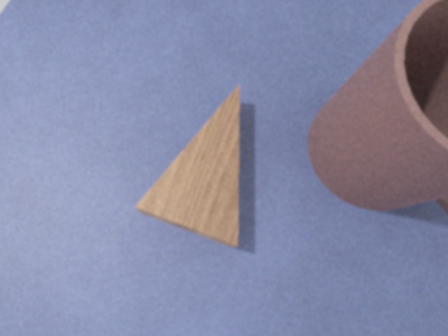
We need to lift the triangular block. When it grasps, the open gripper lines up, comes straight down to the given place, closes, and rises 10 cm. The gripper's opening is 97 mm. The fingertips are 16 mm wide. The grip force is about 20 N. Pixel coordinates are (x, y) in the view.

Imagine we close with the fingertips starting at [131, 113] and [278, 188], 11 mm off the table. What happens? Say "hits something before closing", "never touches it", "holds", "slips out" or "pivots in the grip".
holds
